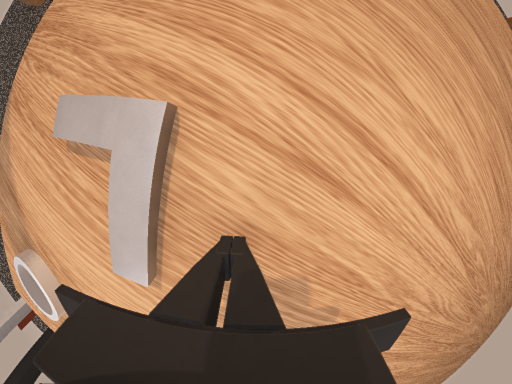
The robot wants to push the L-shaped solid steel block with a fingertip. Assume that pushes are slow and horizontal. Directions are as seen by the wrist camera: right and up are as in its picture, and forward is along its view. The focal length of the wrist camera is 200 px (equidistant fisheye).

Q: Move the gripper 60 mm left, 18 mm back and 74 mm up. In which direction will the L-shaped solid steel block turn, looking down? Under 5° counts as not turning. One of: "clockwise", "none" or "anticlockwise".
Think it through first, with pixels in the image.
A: The push goes from (233, 249) to (128, 120).
In the image, it goes mostly up.
The center of mass is at (113, 168).
The push's line passes right of the center of mass.
Pushing up, right of the center of mass, turns it counterclockwise.
Answer: anticlockwise
